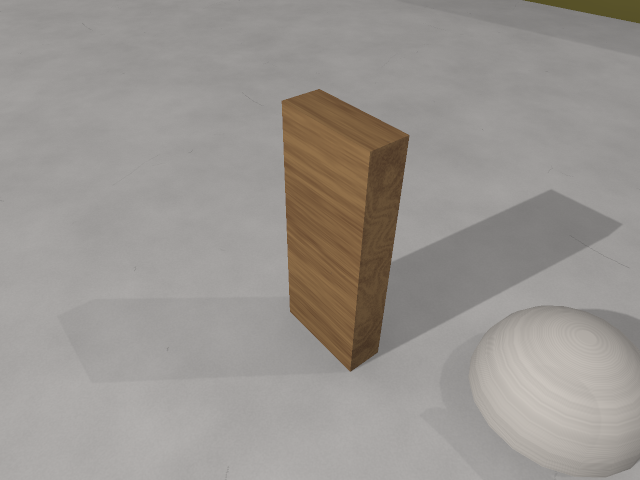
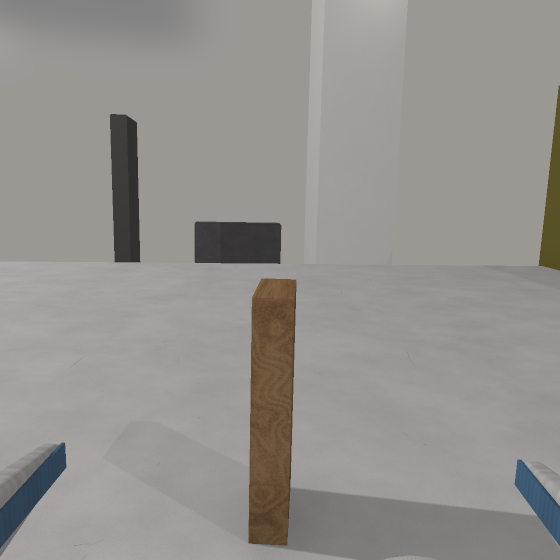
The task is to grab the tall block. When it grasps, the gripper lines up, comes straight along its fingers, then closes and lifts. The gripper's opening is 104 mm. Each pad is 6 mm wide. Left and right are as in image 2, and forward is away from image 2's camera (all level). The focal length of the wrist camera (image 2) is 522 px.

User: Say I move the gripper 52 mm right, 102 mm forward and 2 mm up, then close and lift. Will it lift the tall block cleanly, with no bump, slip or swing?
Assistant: No.

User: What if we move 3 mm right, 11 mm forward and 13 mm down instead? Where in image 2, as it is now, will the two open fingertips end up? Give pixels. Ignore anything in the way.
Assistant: [96, 482] and [503, 497]
